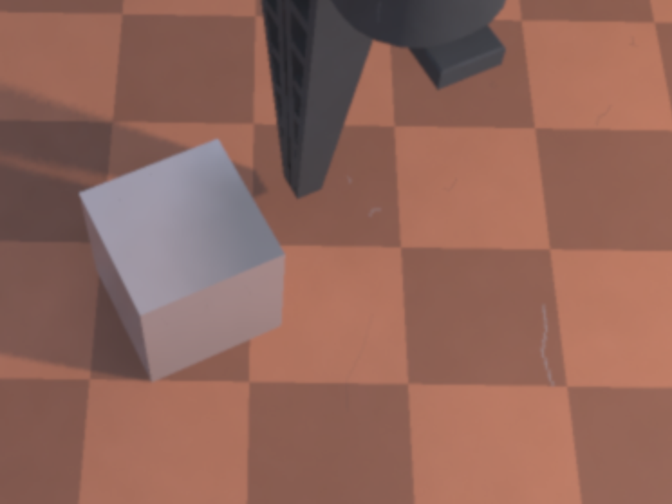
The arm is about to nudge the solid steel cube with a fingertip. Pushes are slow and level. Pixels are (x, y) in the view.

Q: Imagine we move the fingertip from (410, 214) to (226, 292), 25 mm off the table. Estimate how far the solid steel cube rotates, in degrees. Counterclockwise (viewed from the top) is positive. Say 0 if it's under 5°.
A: -21

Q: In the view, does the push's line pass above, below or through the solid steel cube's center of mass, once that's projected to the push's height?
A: Below it
